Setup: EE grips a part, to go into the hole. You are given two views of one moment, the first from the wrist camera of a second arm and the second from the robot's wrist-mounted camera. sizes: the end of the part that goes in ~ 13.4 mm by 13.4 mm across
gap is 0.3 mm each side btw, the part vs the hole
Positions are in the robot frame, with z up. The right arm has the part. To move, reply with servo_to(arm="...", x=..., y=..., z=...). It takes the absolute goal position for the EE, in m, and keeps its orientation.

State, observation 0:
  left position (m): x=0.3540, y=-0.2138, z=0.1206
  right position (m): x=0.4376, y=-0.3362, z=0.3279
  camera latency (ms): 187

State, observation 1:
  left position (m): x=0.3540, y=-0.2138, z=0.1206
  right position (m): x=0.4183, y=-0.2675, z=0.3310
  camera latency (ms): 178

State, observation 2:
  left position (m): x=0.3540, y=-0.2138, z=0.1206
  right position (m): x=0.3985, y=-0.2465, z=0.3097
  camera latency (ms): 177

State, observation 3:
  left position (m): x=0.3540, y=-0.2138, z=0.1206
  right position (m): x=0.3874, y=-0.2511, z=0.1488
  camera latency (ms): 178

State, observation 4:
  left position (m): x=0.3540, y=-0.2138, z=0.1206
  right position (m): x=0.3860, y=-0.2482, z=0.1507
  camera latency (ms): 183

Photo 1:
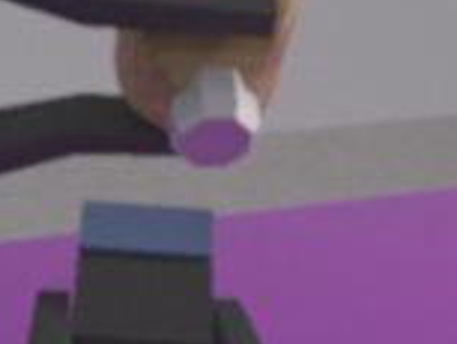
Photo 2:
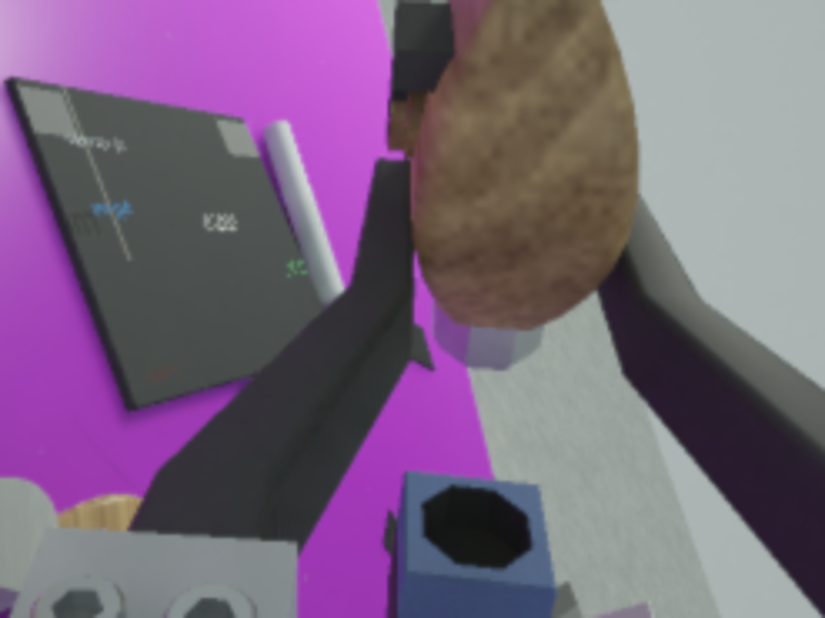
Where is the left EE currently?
x=0.3540, y=-0.2138, z=0.1206

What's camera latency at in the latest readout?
183 ms

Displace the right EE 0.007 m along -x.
servo_to(arm="right", x=0.3790, y=-0.2482, z=0.1507)
